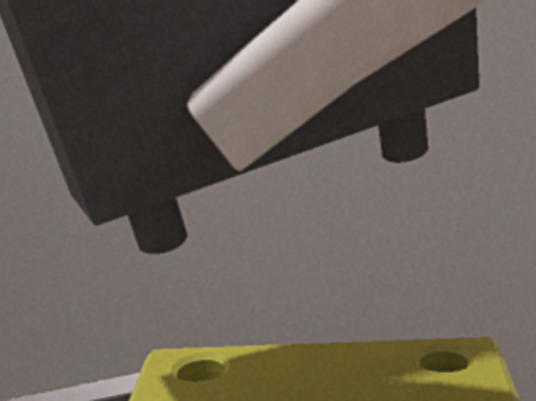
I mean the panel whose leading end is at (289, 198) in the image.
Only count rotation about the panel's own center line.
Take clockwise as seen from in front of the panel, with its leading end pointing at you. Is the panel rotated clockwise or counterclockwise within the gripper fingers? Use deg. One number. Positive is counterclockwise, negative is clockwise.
-26.5
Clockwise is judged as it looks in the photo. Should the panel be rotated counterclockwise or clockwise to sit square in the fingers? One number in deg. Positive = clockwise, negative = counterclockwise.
26.5
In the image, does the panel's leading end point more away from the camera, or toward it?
away
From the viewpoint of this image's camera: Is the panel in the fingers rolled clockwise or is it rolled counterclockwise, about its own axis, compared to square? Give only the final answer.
counterclockwise
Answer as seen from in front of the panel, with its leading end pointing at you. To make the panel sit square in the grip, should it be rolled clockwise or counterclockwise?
counterclockwise
